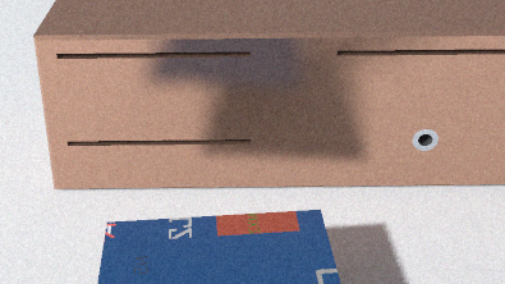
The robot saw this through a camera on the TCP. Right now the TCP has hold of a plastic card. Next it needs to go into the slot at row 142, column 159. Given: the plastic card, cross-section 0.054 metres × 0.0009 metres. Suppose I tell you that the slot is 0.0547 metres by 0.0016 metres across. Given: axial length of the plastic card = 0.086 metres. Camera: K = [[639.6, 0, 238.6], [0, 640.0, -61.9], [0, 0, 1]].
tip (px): (215, 216)
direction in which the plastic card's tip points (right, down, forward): [-0.08, -0.34, 0.94]
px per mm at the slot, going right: 3.4
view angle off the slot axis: 37.8 deg
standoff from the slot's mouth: 30 mm
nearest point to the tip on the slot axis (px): (145, 218)
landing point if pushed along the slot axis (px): (218, 140)
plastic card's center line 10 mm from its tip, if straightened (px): (213, 247)

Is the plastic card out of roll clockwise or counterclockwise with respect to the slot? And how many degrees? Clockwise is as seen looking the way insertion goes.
0.7 deg clockwise

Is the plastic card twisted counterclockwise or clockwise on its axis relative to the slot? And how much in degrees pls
0.7 deg clockwise

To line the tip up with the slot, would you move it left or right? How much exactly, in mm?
18 mm left

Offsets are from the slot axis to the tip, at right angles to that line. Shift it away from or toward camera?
Away

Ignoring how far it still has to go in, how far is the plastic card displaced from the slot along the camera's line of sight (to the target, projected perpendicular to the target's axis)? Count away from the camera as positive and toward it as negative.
-3 mm

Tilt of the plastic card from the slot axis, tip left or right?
left

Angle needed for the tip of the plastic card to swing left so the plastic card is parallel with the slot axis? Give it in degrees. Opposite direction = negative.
-4.5
